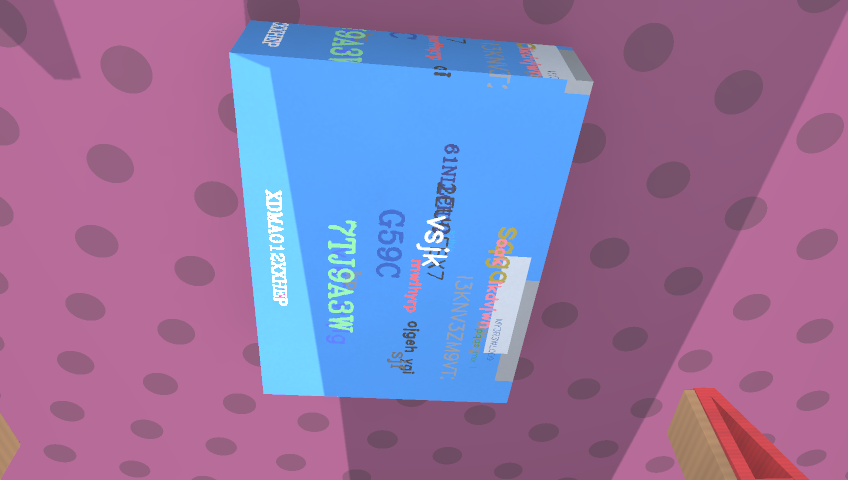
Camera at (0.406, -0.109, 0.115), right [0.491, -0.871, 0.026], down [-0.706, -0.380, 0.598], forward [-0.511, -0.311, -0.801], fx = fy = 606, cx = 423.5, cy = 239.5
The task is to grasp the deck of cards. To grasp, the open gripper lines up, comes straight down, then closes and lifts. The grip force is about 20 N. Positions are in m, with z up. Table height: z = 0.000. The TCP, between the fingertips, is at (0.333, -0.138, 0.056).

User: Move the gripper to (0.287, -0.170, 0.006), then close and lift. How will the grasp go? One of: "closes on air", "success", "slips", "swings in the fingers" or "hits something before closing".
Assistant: closes on air
